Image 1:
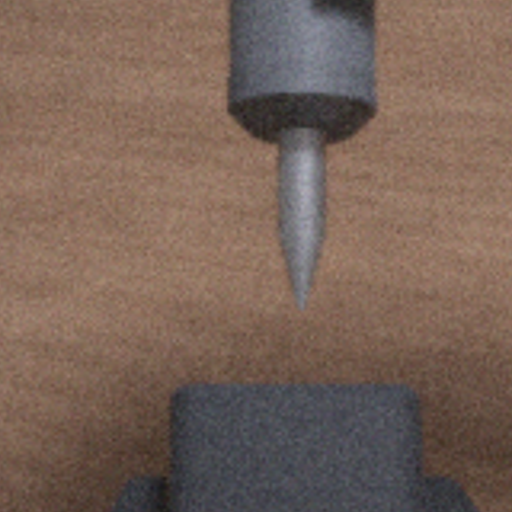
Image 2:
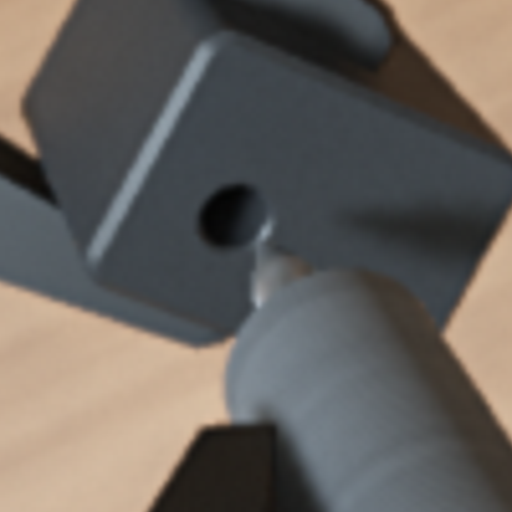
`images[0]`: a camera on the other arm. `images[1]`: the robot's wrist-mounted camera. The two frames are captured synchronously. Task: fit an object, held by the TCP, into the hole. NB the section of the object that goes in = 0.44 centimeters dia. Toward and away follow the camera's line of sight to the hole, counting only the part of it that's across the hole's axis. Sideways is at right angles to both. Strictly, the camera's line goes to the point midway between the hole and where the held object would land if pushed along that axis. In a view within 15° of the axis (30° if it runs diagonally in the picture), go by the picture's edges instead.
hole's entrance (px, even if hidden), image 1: x=315, y=391
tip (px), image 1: x=301, y=310
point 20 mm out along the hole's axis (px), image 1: x=311, y=160
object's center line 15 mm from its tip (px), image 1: x=302, y=139
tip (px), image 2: x=261, y=244
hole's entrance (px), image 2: x=235, y=219
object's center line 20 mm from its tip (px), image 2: x=343, y=391
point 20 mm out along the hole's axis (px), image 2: x=313, y=352
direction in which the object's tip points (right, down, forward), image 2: [-0.33, -0.24, 0.91]
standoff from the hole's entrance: 6.7 mm
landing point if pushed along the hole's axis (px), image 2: x=237, y=203
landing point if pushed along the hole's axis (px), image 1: x=302, y=390
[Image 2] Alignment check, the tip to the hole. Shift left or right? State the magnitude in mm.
0.7 mm left
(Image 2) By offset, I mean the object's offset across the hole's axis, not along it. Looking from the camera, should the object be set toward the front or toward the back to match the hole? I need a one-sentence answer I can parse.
It should be set toward the back.
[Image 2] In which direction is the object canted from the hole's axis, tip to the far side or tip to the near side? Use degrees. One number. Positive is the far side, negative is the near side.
0
